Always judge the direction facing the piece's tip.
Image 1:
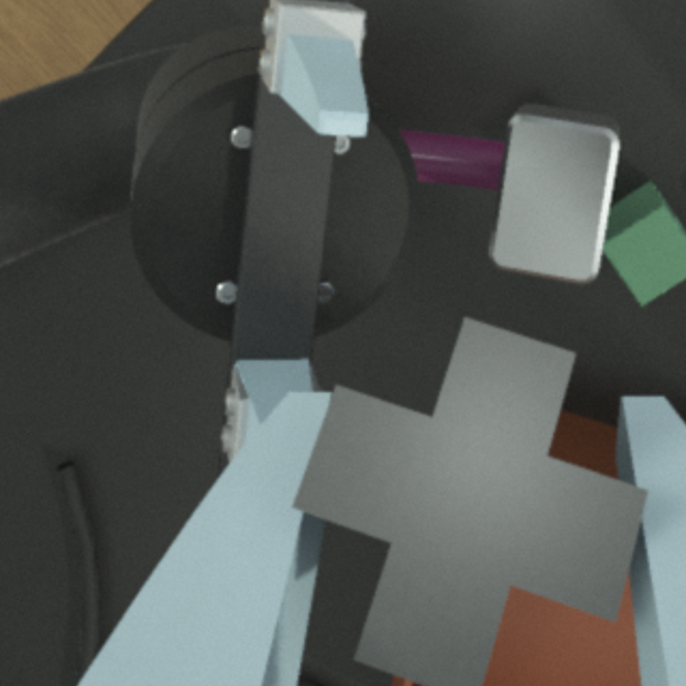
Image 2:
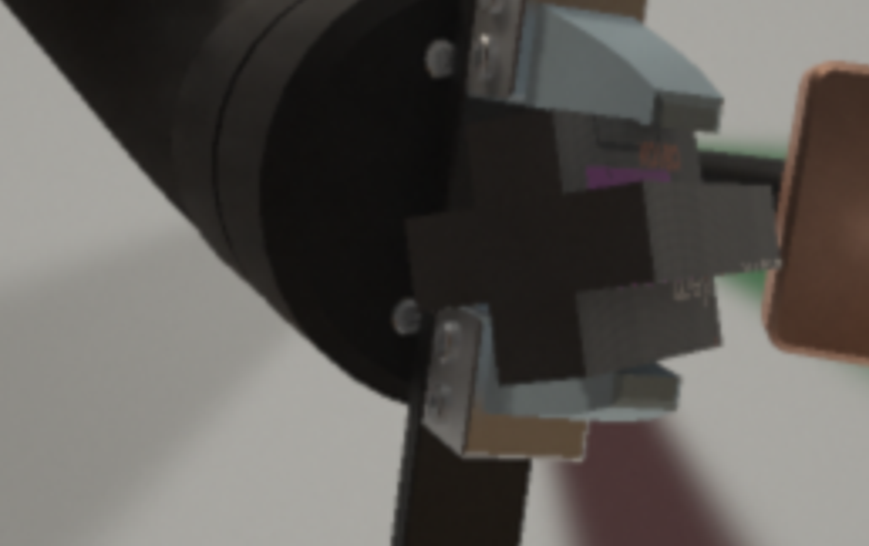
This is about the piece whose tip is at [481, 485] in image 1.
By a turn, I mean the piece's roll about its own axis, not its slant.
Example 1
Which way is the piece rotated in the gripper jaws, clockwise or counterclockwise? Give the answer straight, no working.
Counterclockwise
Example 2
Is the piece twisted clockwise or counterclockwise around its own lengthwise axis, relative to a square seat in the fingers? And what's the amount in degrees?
Counterclockwise, 17°
